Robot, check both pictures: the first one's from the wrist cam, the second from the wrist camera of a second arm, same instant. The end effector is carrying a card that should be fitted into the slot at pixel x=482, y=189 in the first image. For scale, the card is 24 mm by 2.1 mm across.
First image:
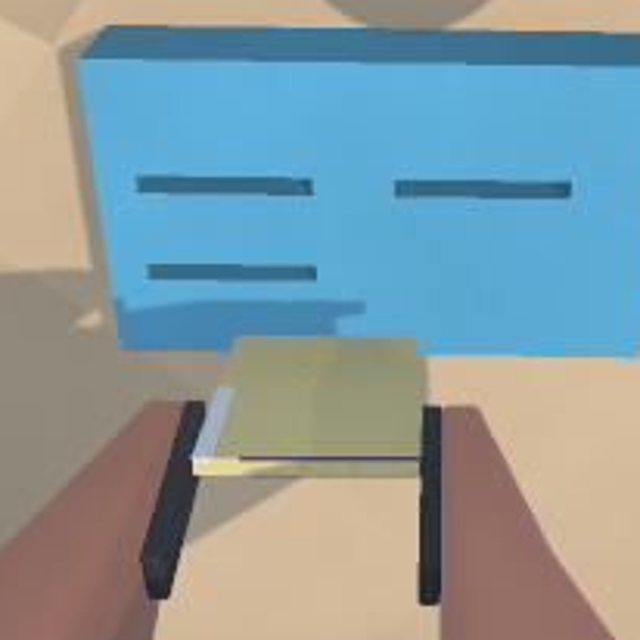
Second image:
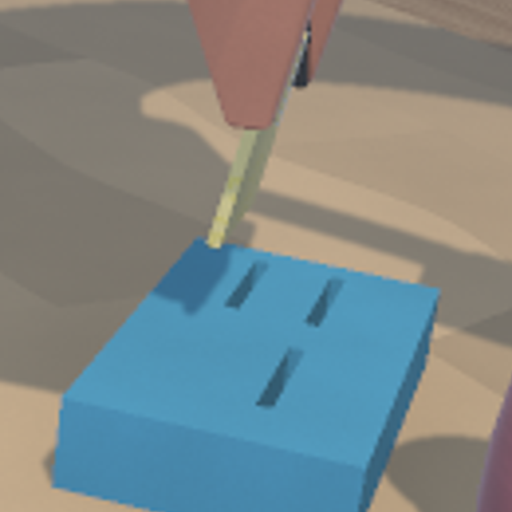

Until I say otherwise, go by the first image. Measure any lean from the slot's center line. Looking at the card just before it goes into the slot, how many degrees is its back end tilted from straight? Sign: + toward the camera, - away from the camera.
+10.0°
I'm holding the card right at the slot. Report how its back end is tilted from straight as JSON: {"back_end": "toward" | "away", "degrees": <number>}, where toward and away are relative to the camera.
{"back_end": "toward", "degrees": 10.0}
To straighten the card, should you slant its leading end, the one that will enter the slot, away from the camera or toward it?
toward
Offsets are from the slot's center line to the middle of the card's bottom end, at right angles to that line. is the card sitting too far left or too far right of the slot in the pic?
too far left
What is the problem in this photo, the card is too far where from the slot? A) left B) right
A
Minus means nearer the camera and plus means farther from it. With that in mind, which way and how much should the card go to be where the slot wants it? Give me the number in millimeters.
-16.0 mm
